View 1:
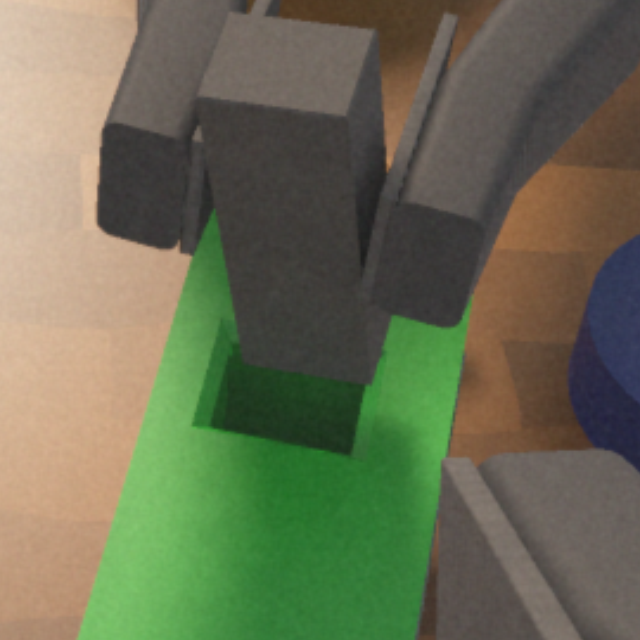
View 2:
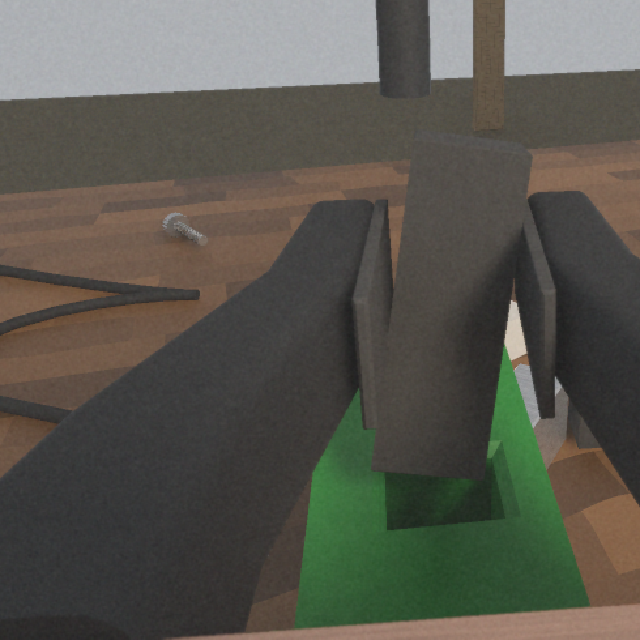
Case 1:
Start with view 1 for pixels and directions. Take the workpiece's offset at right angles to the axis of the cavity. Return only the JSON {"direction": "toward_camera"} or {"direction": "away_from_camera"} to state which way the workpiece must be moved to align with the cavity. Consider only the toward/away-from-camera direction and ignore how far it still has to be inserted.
{"direction": "toward_camera"}
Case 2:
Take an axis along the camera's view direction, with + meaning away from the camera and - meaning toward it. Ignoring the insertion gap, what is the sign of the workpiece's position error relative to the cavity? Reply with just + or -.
+
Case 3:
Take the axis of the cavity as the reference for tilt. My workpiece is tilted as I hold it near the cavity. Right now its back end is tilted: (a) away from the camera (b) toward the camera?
b
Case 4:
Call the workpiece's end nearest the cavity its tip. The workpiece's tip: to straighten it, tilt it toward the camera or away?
Toward, by 6°.
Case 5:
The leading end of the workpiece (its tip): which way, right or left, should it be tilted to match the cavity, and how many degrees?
Left, 9°
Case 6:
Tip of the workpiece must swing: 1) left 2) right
1
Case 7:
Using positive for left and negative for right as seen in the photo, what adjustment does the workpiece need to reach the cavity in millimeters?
+2 mm
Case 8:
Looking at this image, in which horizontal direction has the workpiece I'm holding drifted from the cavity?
To the right.
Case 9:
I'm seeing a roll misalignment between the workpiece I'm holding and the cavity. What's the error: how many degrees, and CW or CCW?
5° CW
